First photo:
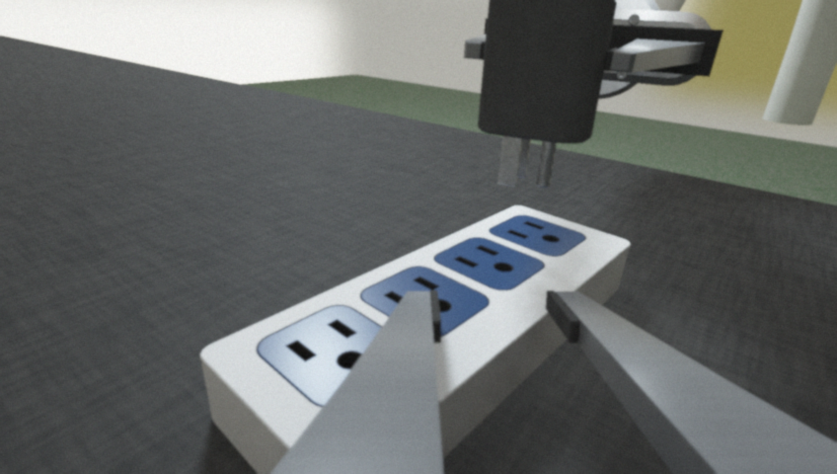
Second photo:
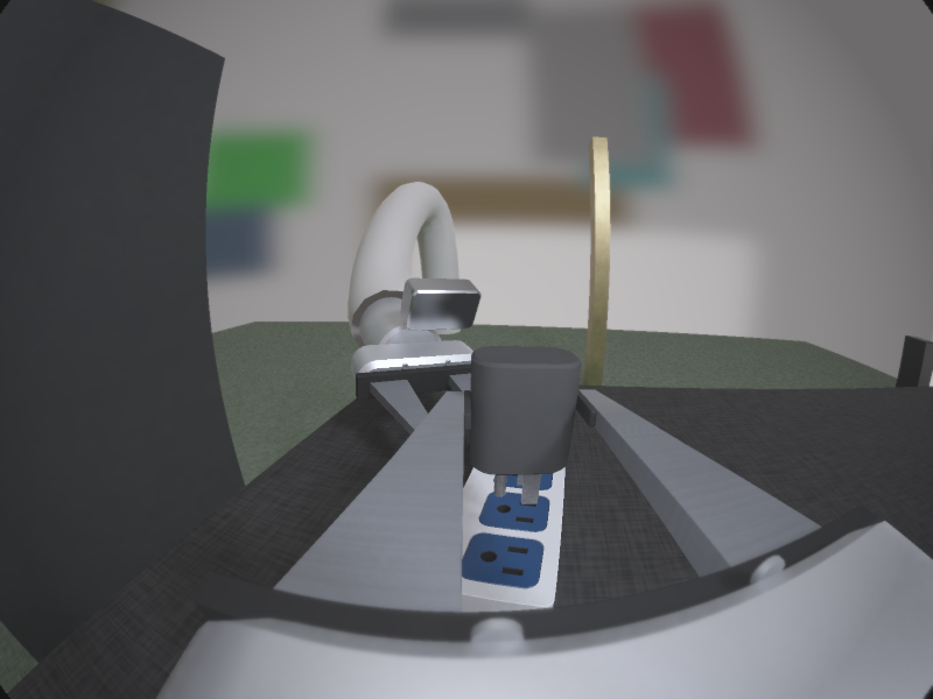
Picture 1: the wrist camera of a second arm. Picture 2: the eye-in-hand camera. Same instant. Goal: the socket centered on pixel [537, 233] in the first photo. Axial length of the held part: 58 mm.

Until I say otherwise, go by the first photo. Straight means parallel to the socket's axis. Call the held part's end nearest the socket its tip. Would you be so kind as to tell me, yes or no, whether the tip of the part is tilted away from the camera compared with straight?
No
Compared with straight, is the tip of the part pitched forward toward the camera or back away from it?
The tip is pitched forward toward the camera.
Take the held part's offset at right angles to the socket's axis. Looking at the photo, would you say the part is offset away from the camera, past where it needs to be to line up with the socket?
No
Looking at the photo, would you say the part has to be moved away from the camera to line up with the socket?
Yes
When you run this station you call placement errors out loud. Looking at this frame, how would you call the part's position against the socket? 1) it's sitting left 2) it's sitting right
1
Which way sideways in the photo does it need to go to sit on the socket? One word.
right
